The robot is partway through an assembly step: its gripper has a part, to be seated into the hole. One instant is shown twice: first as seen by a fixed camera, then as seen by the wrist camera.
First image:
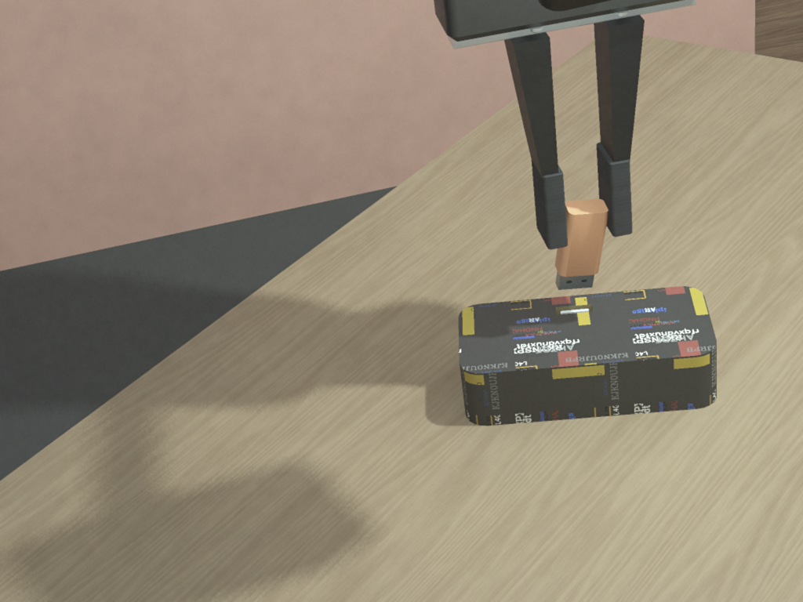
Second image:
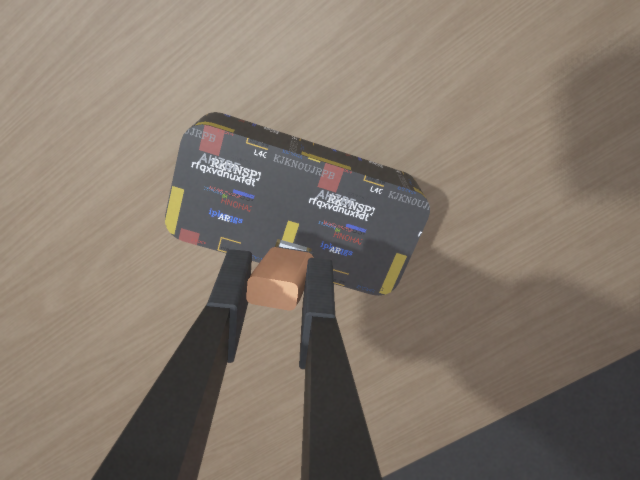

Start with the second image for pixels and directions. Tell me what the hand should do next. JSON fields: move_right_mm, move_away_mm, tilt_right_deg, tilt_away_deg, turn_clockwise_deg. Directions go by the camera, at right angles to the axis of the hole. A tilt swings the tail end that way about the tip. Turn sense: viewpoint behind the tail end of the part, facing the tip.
{"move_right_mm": -1.0, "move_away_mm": 5.6, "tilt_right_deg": 9, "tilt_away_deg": 8, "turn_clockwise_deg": 11}
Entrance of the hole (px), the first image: (574, 309)
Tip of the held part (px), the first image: (573, 285)
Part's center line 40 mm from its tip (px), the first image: (585, 211)
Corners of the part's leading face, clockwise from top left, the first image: (555, 282), (589, 280), (592, 287), (558, 290)
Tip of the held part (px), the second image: (294, 254)
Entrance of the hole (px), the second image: (292, 249)
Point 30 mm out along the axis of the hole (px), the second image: (289, 282)
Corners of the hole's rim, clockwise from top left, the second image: (277, 238), (312, 248), (308, 259), (273, 250)
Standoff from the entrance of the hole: 16.5 mm
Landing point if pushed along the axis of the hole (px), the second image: (296, 238)
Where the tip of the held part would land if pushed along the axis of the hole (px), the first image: (575, 316)
